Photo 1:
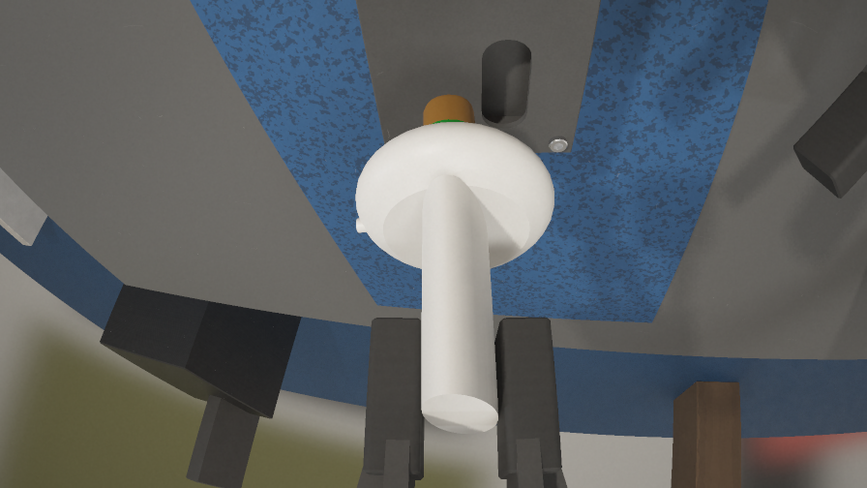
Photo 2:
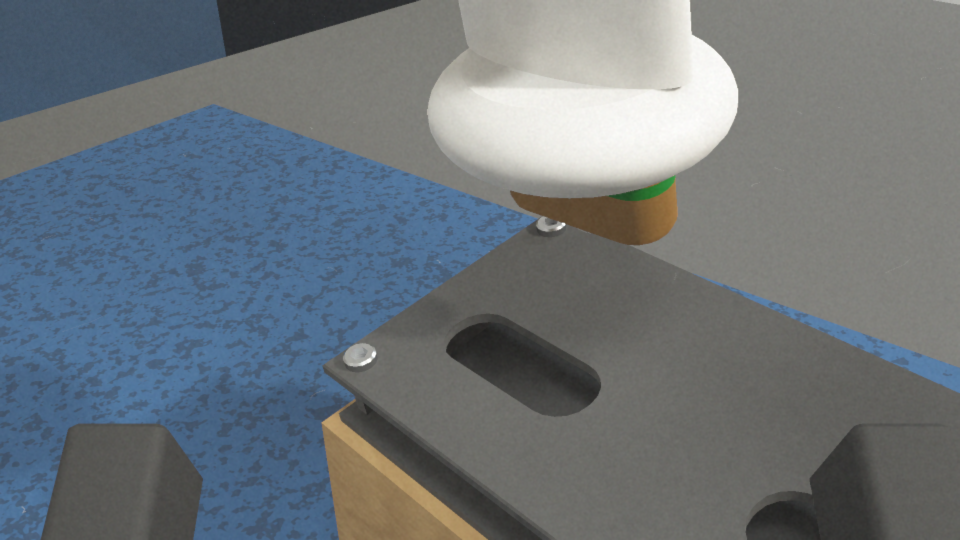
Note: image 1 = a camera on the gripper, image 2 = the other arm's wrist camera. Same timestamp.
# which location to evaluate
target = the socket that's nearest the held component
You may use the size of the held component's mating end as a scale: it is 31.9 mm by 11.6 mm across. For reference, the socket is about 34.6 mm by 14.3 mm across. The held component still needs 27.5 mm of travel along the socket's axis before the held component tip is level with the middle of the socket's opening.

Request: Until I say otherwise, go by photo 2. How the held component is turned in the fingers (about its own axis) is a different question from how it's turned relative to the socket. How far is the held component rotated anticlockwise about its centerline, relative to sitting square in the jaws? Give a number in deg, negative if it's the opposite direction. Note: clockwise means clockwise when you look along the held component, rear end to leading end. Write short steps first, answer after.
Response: Across its leading end, its midline runs from (524, 187) to (666, 234)
Square in the fingers, that would run from (531, 182) to (659, 239)
So it's rolled about 7° anticlockwise
=> 7
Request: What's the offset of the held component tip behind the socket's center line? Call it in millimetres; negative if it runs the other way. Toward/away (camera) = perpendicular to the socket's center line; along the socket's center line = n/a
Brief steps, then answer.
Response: Photo 2: leading end at (590, 209), socket at (519, 361)
Photo 1: leading end at (453, 139), socket at (505, 87)
Let g be the gap along the axis, d the offset away from photo 2's camera, and s the offset to the right in photo 2
s ≈ 16.0 mm
In photo 2 it looks 23.2 mm out along the axis: 0.74 g + 0.68 d - 0.04 s = 23.2
In photo 1 it looks -14.4 mm across the axis (right is positive): -0.76 d - 0.65 s = -14.4
Solving: g = 27.4 mm, d = 5.3 mm
=> 5.3
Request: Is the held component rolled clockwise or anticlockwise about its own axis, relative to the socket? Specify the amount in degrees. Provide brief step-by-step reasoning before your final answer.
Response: Across its leading end, its midline runs from (524, 187) to (666, 234)
Matched to the socket, that would run from (528, 184) to (661, 237)
So it's rolled about 4° anticlockwise
=> anticlockwise, 4°
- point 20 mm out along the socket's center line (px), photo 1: (511, 135)
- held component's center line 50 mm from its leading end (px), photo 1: (459, 333)
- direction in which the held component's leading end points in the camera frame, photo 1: [-0.02, -0.86, 0.51]
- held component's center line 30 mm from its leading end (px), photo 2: (568, 43)
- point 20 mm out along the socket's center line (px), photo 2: (504, 275)
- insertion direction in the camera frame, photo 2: [0.15, 0.79, 0.60]
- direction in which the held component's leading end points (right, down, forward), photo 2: [0.18, 0.79, 0.59]
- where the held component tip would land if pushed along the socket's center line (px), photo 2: (602, 331)
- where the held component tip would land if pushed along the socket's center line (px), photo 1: (452, 71)
